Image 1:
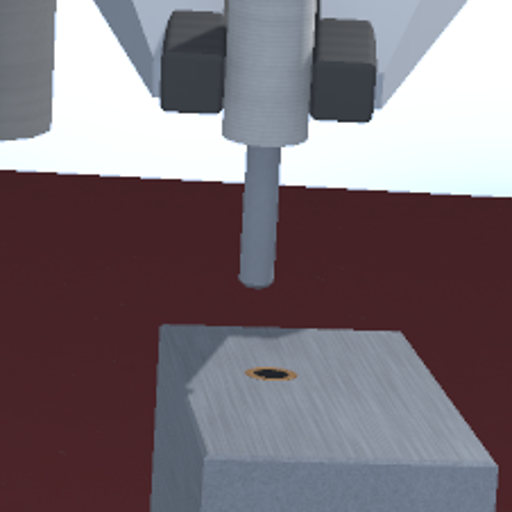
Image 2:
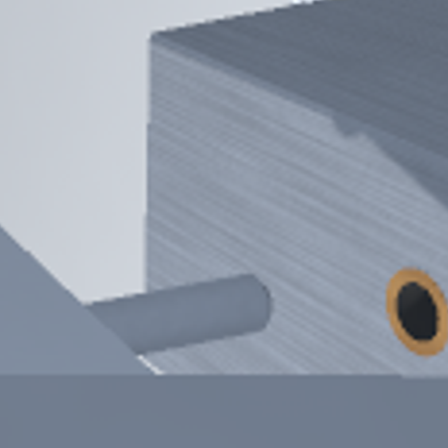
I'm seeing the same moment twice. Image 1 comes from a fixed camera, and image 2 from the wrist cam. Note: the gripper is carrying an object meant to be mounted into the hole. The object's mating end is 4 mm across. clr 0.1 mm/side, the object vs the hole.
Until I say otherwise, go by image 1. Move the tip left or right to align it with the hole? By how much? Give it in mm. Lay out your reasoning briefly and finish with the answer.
Tip at [256, 284], hole at [271, 374]
Gap along the axis ≈ 11.3 mm
Pushed straight in, it lands at [250, 378]
Its miss has a component of 20.4 px left
Scale that way ≈ 8.46 px/mm
Offset = 20.4 / 8.46 = 2.4 mm
Answer: 2.4 mm right

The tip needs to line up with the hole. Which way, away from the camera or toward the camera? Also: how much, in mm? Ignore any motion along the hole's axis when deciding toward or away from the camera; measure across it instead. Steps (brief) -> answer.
Image 1: tip at [256, 284], hole at [271, 374]
Image 2: tip at [261, 301], hole at [417, 312]
Let g be the gap along the axis, d the offset away from image 1's camera, and s the offset to the right in image 1
s ≈ -2.4 mm
In image 1 it looks 10.3 mm out along the axis: 0.97 g + 0.25 d = 10.3
In image 2 it looks 9.1 mm out along the axis: 0.79 g - 0.46 d + 0.41 s = 9.1
Solving: g = 11.3 mm, d = -2.6 mm
Answer: 2.6 mm away

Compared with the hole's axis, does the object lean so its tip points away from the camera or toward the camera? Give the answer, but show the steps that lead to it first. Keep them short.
If it were straight, the object would be seen about 78° from end-on
It's seen about 72° from end-on
Its back end leans 78 - 72 = 6° toward the camera, so its tip points away from the camera
Answer: away
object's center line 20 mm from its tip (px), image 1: [265, 119]
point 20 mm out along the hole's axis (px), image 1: [281, 209]
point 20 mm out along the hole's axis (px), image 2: [164, 381]
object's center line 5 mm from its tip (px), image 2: [193, 314]
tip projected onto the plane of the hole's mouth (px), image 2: [399, 264]
